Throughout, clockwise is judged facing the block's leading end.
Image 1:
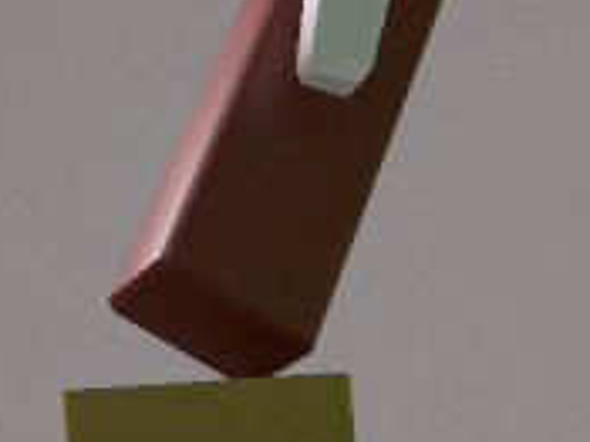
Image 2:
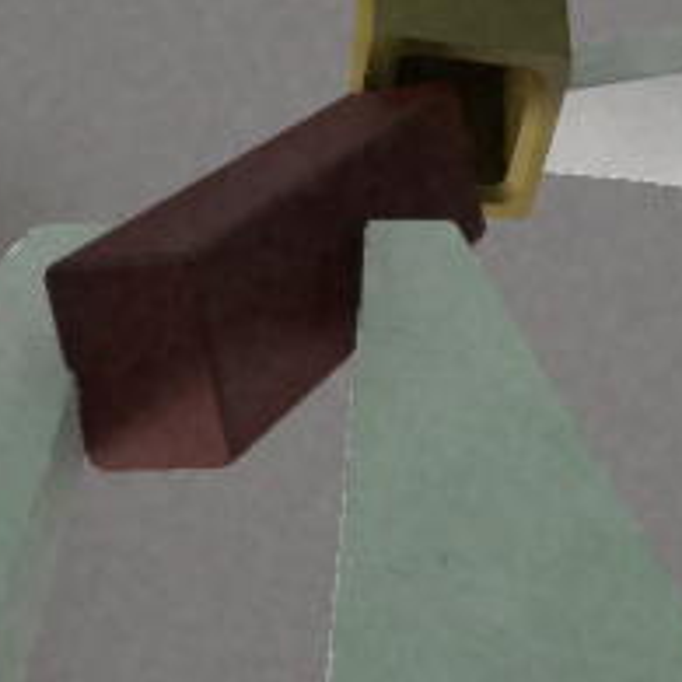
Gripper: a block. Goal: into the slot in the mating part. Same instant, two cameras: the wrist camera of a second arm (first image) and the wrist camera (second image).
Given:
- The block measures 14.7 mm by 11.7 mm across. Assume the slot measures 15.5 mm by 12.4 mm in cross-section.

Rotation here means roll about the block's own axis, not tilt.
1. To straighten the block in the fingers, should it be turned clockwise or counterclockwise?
counterclockwise
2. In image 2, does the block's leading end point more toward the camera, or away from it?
away
